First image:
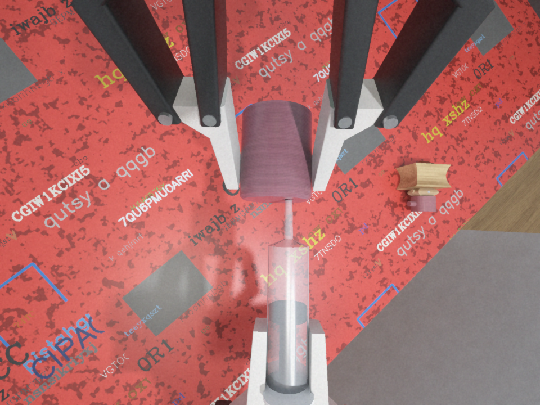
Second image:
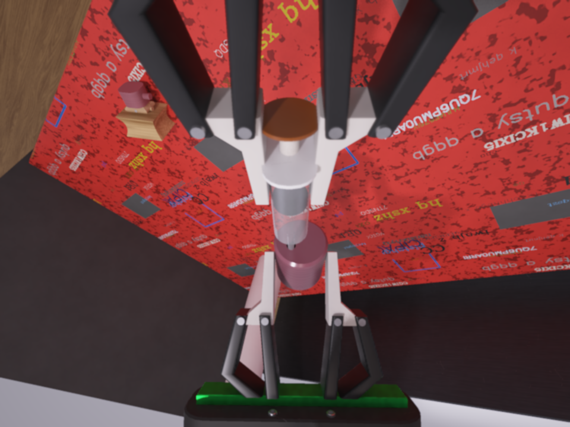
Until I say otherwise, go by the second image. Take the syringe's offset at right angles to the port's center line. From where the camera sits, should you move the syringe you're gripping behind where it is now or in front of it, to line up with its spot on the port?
Behind
